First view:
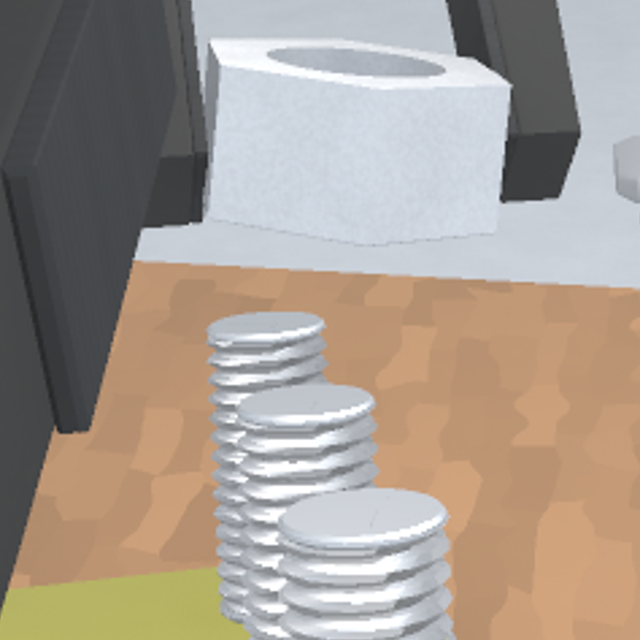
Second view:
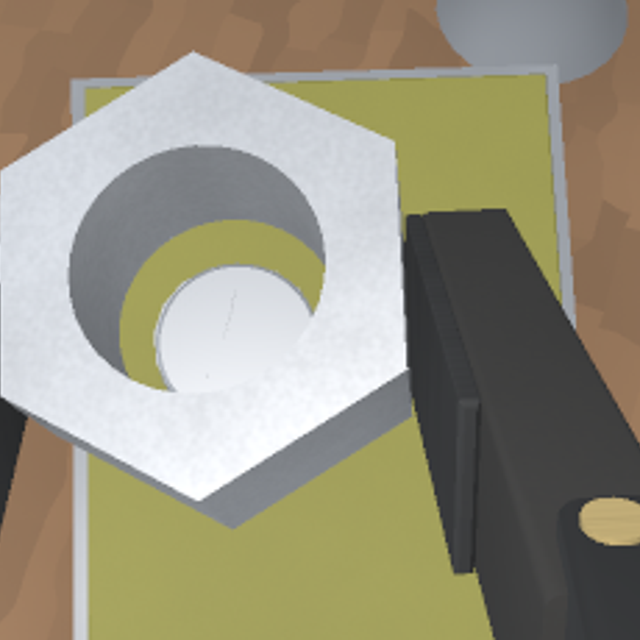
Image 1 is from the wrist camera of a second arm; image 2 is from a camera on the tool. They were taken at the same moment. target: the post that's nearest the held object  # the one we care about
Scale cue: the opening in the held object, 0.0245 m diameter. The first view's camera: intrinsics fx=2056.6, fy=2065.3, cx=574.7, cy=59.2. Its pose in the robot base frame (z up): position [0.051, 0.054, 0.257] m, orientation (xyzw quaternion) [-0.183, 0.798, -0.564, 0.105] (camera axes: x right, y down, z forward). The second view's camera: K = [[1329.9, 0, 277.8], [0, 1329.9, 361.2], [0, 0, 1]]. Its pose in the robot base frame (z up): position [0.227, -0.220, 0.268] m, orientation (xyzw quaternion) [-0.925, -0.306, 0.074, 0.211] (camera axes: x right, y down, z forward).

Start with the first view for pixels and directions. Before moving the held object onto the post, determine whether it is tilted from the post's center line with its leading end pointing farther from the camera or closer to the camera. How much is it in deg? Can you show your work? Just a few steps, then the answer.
If it were straight, the held object would be seen about 81° from end-on
It's seen about 78° from end-on
Its tail end leans 81 - 78 = 3° closer to the camera, so its leading end points farther from the camera
So: 3 deg farther
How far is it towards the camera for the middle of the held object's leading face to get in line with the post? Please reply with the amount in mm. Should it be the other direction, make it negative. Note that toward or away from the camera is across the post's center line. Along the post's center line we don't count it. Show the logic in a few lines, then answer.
Leading end at [343, 208], post at [361, 511]
Gap along the axis ≈ 40.7 mm
Pushed straight on, it lands at [354, 499]
Its miss has a component of 12.7 px farther from the camera
Scale that way ≈ 2.14 px/mm
Offset = 12.7 / 2.14 = 5.9 mm
So: 5.9
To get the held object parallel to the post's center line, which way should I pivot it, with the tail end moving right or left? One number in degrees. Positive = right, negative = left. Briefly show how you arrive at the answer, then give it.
Leading end at [343, 208]
20 mm back along its center line: [356, 64]
If it were straight, that would be at [337, 63]
The difference has a component of 19.0 px right
At about 7.37 px/mm, that's 19.0 / 7.37 = 2.6 mm
Its tail end leans asin(2.6 / 20) = 7° that way, so its leading end points left
So: -7
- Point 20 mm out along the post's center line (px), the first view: [356, 366]
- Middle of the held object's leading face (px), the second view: [229, 325]
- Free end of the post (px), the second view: [237, 342]
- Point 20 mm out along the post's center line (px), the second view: [233, 312]
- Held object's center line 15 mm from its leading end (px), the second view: [205, 283]
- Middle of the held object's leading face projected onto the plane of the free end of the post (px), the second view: [240, 385]
